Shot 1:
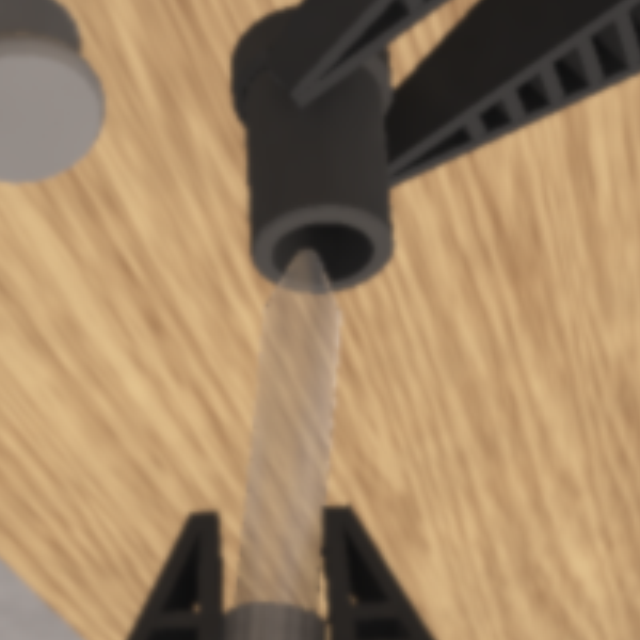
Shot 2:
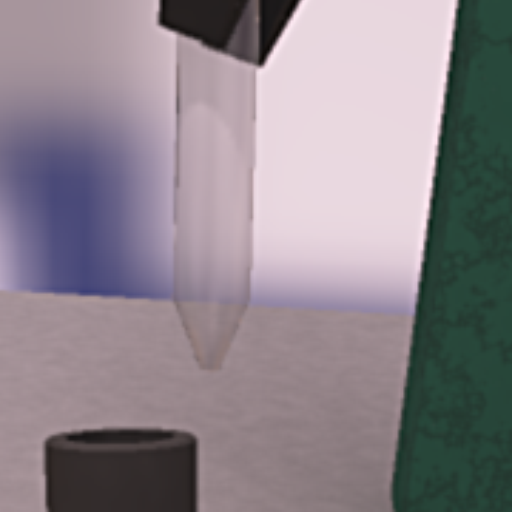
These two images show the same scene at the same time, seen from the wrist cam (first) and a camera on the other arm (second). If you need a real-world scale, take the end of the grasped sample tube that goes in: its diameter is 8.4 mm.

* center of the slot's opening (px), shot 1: x=322, y=253
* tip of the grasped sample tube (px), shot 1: x=307, y=255
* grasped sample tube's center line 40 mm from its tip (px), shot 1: x=277, y=588
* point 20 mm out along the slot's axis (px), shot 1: x=332, y=400
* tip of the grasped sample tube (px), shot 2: x=209, y=370
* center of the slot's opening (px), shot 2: x=120, y=436
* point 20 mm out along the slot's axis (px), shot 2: x=115, y=249
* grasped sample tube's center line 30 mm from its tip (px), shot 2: x=216, y=78
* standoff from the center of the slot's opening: 7.2 mm
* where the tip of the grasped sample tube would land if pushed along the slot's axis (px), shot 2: x=210, y=436
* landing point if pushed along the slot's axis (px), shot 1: x=304, y=202
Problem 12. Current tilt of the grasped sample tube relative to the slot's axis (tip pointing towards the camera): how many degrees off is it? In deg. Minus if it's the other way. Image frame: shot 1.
0
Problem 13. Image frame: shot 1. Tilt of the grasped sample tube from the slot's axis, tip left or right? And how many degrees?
right, 7 deg
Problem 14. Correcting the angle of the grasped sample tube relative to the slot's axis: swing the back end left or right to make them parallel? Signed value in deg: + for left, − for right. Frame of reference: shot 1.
-7
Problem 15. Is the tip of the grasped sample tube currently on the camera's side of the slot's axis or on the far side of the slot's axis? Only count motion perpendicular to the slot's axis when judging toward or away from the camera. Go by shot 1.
camera's side
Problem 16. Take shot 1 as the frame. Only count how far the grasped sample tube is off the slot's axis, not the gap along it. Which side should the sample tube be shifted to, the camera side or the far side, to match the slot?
The far side, 10.0 mm.
